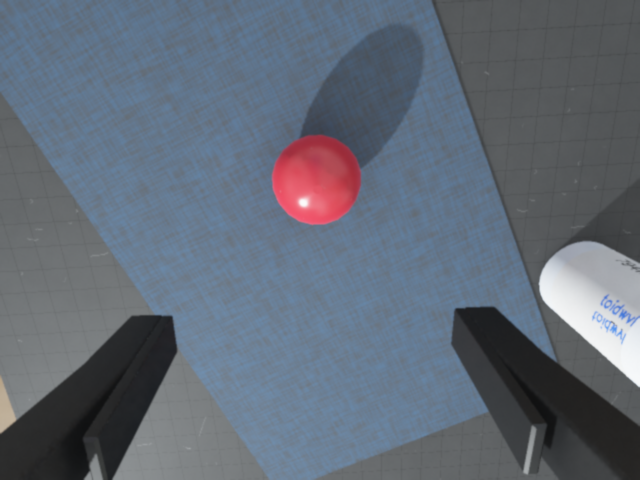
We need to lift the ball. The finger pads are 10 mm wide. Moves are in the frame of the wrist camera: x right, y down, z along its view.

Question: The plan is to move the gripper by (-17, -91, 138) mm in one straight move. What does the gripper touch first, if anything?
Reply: Nothing

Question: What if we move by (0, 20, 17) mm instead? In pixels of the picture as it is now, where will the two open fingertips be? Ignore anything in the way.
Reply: (194, 391) and (432, 384)
